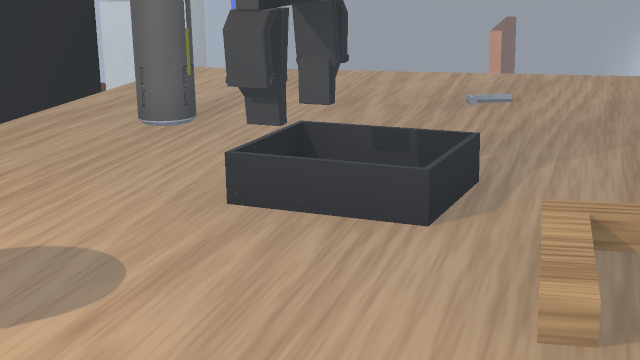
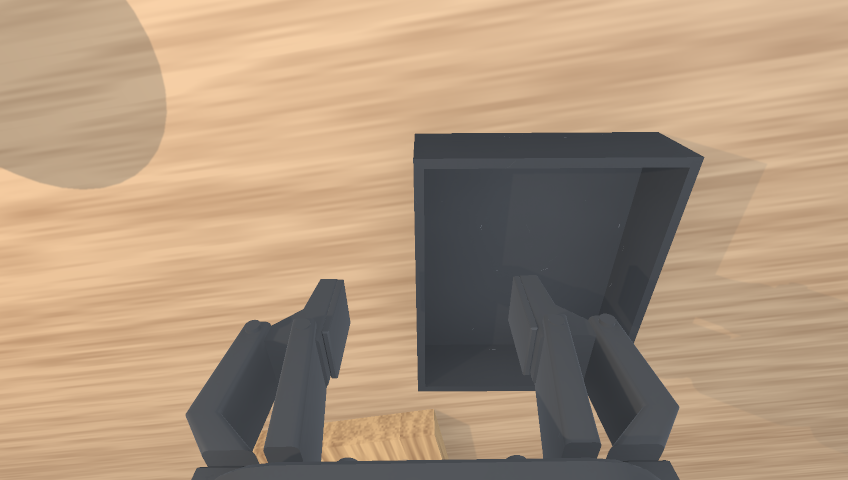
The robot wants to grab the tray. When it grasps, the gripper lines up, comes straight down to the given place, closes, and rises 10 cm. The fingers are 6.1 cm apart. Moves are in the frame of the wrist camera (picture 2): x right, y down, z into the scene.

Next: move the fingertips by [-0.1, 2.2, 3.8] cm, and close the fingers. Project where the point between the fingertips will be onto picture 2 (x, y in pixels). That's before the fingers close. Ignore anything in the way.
[424, 335]

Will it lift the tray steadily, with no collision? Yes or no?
No
